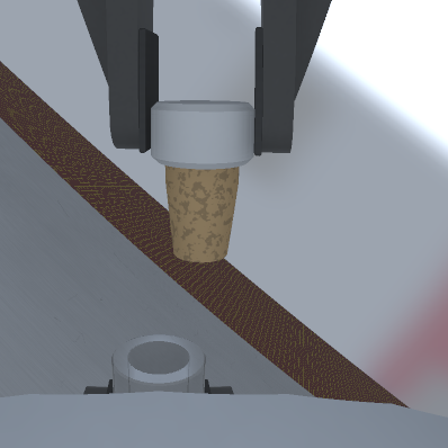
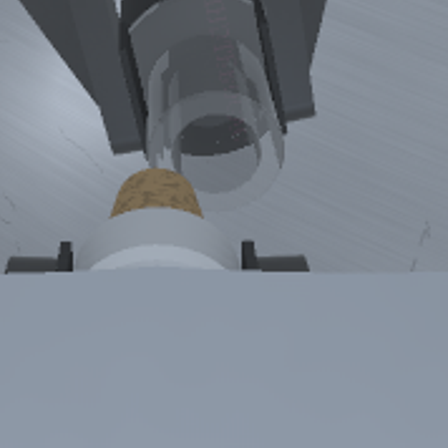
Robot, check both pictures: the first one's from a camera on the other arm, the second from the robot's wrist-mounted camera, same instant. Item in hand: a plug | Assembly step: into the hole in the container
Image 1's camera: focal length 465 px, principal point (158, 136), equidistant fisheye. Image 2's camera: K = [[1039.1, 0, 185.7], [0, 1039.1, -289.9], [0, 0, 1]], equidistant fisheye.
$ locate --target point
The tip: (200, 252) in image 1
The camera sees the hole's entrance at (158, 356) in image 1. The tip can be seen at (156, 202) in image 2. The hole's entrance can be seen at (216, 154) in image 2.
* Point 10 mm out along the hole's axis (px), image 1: (158, 314)
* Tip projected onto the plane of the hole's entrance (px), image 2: (155, 114)
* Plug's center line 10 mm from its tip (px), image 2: (156, 245)
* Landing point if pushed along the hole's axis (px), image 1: (195, 378)
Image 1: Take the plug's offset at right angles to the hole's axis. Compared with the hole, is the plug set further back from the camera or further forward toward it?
Further forward
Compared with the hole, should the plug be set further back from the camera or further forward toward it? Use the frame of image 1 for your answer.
Further back
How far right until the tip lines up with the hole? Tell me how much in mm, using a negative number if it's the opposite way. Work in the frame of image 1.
-7
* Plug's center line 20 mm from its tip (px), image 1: (202, 131)
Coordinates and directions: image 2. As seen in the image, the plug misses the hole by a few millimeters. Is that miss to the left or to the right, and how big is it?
To the left, 8 mm
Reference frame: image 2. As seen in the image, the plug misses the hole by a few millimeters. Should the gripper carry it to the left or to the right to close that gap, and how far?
To the right, 8 mm
